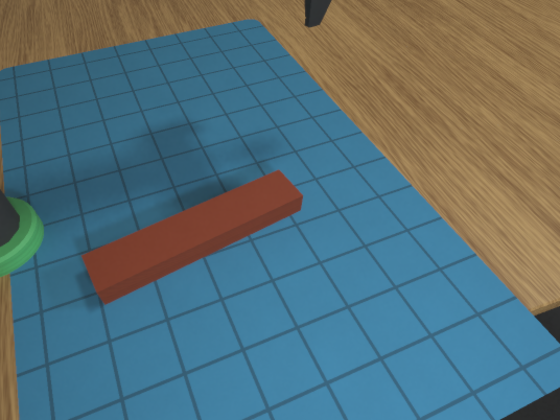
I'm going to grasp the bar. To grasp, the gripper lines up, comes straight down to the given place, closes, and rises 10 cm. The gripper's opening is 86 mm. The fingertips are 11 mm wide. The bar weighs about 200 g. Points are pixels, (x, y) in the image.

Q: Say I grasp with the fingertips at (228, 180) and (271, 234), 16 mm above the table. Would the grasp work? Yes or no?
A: Yes
